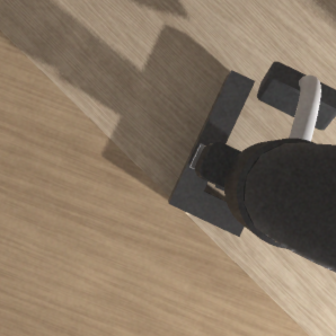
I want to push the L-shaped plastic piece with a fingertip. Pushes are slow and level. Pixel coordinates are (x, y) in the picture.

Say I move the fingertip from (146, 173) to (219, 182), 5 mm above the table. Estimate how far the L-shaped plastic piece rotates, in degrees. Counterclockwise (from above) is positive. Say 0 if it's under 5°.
33
